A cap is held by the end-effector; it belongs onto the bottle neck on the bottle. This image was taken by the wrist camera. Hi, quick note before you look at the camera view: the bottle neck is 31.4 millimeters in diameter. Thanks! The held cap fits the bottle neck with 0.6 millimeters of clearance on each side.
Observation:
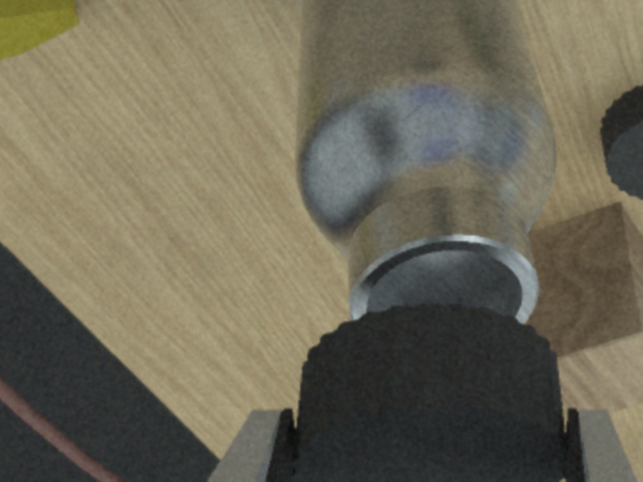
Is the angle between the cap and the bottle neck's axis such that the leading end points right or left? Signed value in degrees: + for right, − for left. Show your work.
Leading end at (431, 374)
10 mm back along its center line: (431, 439)
If it were straight, that would be at (437, 435)
The difference has a component of 6.4 px left
At about 7.11 px/mm, that's 6.4 / 7.11 = 0.9 mm
Its tail end leans asin(0.9 / 10) = 5° that way, so its leading end points right
=> +5
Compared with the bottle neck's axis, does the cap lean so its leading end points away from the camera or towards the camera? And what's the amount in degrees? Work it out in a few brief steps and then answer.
If it were straight, the cap would be seen about 55° from end-on
It's seen about 61° from end-on
Its tail end leans 61 - 55 = 6° away from the camera, so its leading end points towards the camera
=> towards, 6 degrees
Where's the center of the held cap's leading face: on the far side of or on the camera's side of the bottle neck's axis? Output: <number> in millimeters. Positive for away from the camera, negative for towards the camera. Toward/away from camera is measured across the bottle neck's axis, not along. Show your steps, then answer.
Leading end at (431, 374), bottle neck at (445, 304)
Gap along the axis ≈ 14.8 mm
Pushed straight on, it lands at (423, 295)
Its miss has a component of 11.7 px towards the camera
Scale that way ≈ 3.97 px/mm
Offset = 11.7 / 3.97 = 2.9 mm
=> -2.9
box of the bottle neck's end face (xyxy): [352, 240, 535, 361]
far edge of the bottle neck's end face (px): (451, 359)
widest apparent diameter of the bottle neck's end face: 184 px
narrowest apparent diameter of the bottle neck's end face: 118 px
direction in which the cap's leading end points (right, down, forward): [-0.05, -0.67, 0.74]
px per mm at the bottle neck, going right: 6.1
